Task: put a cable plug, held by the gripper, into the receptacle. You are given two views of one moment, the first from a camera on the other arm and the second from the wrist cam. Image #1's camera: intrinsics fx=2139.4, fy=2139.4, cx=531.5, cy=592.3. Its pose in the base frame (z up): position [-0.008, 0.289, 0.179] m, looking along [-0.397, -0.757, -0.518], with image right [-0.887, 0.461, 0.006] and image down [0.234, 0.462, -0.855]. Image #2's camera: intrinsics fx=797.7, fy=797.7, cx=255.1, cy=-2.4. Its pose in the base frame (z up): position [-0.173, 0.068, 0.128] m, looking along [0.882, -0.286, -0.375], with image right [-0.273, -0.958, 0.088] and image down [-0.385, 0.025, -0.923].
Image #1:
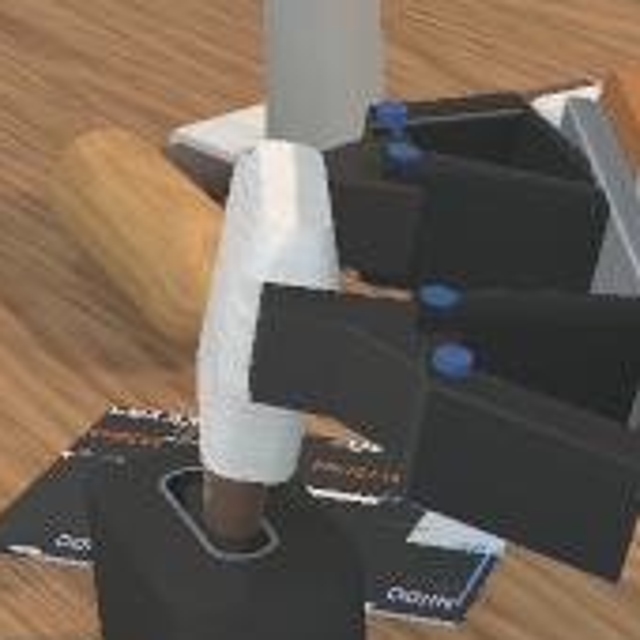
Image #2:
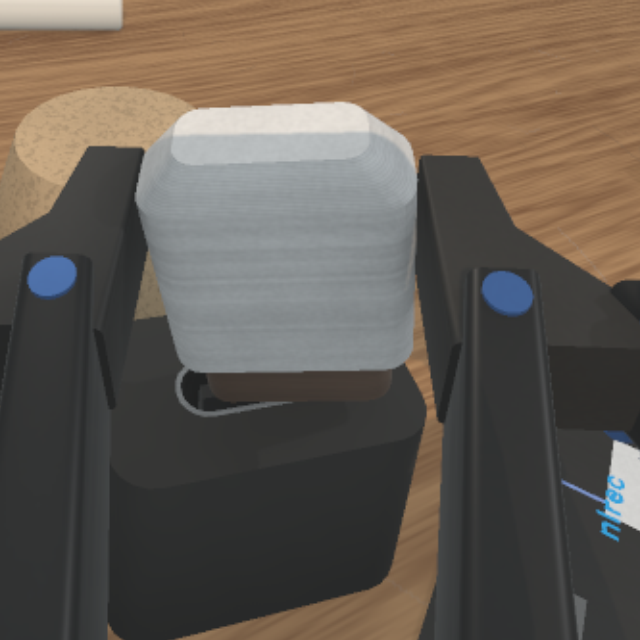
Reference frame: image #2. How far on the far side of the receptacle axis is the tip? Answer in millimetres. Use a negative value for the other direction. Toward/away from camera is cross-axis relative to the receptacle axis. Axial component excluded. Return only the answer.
-2

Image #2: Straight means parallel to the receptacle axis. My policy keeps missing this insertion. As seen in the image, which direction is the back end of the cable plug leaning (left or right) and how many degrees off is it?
Left, 9 degrees

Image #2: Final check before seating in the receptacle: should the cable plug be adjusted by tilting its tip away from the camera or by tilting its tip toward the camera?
It should be adjusted by tilting its tip 14° toward the camera.

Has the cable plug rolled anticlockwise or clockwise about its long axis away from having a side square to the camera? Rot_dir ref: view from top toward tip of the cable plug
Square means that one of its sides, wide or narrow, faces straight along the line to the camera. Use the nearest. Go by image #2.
Clockwise

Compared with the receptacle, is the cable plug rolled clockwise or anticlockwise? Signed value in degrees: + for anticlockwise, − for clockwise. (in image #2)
-18

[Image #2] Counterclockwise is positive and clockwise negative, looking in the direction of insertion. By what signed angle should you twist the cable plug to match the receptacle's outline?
+18°

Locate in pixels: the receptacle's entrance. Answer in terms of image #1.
[217, 511]

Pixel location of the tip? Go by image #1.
[229, 480]

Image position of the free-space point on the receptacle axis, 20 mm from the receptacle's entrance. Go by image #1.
[207, 383]

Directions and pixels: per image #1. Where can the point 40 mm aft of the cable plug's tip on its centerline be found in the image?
[281, 241]

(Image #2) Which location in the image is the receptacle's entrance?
[271, 376]

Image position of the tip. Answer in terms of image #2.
[299, 375]

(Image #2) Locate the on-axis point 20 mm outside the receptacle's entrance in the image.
[285, 268]

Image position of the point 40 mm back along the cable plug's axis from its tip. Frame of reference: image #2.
[276, 186]

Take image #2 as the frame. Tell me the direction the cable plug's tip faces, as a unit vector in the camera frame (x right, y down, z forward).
[0.10, 0.82, 0.57]

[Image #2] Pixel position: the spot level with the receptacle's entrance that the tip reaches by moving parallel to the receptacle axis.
[297, 390]

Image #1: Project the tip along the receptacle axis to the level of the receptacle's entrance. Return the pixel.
[230, 497]
